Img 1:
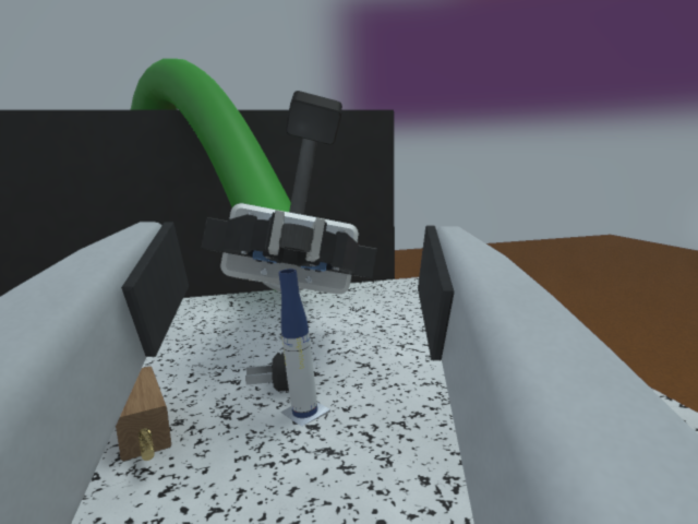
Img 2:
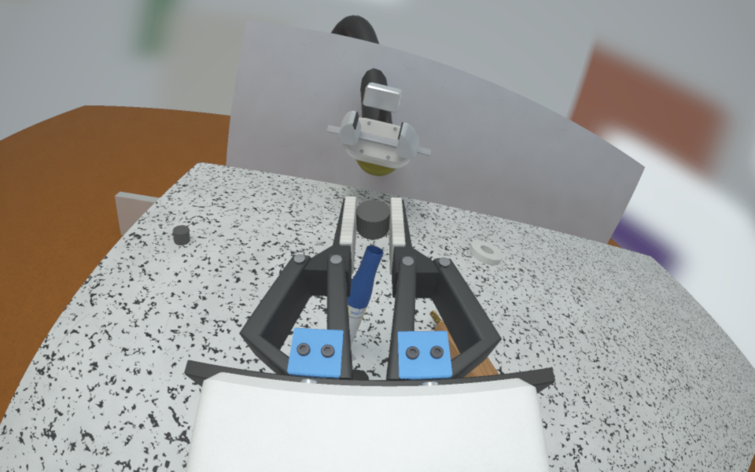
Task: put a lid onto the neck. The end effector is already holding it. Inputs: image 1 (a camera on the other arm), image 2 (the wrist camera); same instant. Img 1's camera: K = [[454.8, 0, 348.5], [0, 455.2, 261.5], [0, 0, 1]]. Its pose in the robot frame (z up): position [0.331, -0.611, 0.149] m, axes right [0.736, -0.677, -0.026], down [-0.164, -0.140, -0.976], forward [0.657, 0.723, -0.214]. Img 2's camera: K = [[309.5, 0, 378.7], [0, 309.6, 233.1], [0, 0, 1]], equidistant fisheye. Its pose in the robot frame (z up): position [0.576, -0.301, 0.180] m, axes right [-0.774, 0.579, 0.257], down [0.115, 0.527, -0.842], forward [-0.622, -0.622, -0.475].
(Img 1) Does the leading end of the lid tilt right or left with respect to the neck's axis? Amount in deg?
17° left

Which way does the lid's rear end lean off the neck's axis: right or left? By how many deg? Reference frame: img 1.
17° right

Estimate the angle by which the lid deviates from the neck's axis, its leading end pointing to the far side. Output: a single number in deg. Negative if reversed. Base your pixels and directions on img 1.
-18

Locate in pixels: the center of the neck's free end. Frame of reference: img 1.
[287, 271]

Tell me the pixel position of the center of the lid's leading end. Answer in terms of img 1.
[294, 249]

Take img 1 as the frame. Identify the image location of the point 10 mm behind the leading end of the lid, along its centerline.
[297, 231]

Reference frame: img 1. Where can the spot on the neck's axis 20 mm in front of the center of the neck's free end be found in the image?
[283, 236]

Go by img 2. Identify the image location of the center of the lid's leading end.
[372, 228]

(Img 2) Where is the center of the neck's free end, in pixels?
[375, 250]

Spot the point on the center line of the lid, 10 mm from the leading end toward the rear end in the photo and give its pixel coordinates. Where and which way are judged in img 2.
[373, 214]

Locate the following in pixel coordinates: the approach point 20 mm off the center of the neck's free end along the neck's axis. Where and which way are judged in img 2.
[386, 218]

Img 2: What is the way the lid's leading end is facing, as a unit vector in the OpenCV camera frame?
[-0.03, 0.71, 0.71]

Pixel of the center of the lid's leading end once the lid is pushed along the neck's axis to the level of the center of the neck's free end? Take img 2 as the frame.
[365, 247]

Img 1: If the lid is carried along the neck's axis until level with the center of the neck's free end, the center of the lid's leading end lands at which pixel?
[297, 270]

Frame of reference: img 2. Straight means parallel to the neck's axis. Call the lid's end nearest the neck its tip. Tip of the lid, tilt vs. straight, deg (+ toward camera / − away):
-21°

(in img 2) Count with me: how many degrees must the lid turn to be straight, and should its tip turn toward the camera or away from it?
21 degrees, toward the camera.
